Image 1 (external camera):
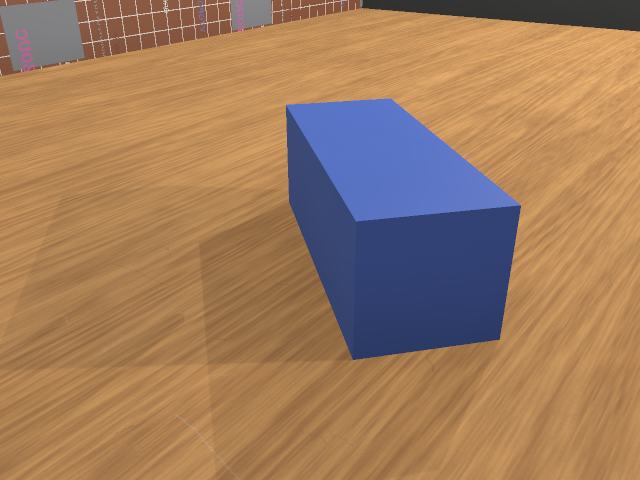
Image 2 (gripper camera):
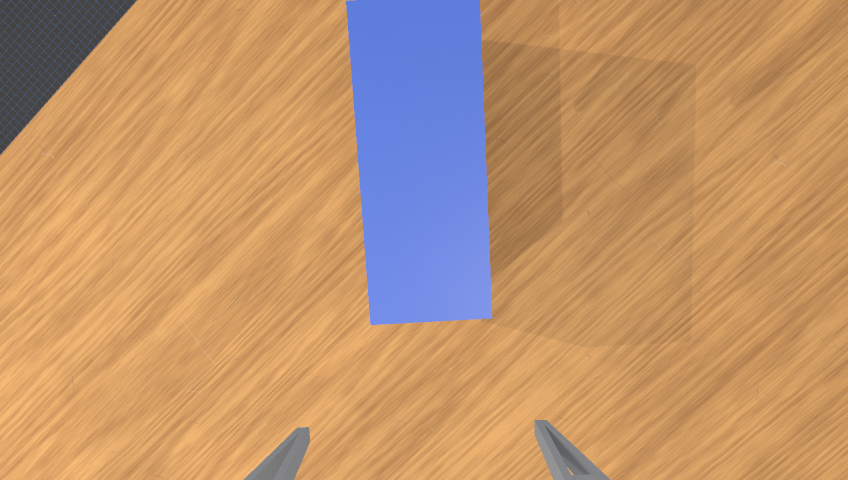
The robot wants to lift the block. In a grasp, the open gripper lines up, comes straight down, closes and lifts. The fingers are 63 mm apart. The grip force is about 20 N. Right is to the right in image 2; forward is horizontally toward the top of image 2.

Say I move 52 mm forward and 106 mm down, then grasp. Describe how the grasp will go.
It's held firmly, and lifts cleanly.
